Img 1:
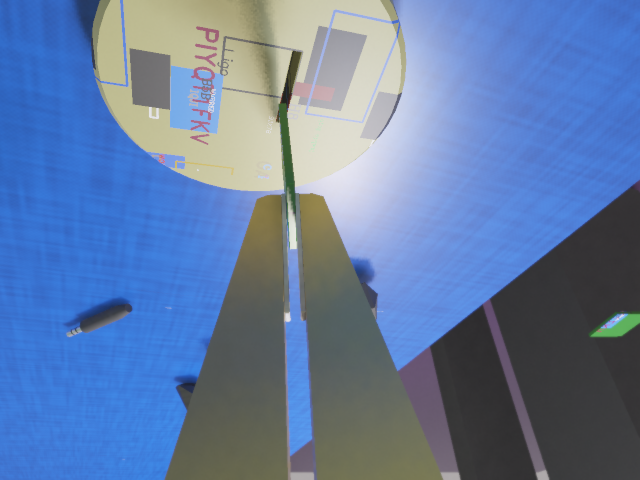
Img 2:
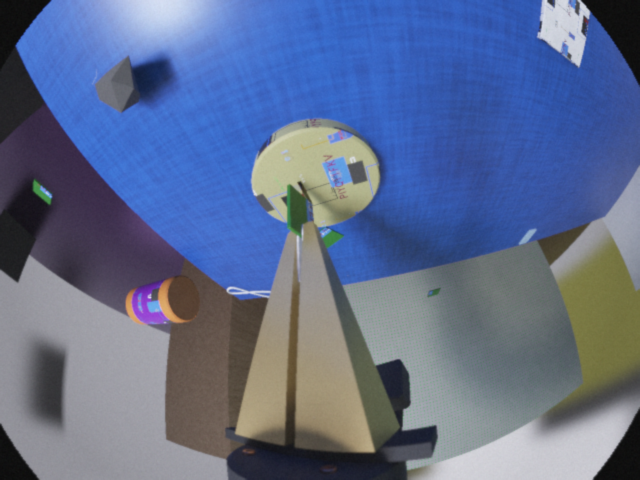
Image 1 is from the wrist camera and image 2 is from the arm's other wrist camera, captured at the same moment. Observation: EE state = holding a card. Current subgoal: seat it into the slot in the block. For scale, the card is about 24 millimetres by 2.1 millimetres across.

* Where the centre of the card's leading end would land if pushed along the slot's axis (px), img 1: (282, 115)
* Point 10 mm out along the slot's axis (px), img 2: (306, 204)
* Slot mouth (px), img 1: (288, 89)

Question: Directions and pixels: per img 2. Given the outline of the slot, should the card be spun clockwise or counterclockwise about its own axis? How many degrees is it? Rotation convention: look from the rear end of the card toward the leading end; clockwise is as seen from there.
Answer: Clockwise, 13°

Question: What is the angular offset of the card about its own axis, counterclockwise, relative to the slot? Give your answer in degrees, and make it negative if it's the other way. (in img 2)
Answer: 13
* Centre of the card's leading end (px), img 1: (284, 138)
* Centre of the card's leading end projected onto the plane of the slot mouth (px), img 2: (300, 184)
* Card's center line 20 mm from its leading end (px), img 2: (301, 220)
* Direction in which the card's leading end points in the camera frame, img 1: [-0.11, -0.76, 0.64]
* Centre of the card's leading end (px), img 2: (300, 194)
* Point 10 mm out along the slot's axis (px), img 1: (289, 111)

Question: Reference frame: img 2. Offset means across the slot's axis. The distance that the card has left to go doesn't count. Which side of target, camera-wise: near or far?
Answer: Near.

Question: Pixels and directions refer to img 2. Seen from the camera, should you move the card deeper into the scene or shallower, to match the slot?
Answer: Deeper

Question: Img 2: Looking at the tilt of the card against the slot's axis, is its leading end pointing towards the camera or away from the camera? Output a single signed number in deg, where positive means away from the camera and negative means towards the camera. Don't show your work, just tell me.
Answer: -4

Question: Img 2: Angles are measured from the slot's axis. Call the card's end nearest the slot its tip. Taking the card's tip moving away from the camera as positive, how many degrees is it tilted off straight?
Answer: -4°

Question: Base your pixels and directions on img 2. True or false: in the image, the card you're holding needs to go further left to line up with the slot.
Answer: False

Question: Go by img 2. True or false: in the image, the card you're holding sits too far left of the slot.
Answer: True
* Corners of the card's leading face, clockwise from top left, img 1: (278, 103), (286, 102), (289, 169), (282, 169)
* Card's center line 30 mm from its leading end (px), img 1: (291, 213)

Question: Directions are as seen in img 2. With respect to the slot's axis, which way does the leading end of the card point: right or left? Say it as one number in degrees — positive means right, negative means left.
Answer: 0
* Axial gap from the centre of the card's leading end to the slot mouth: 10.1 mm
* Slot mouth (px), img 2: (305, 194)
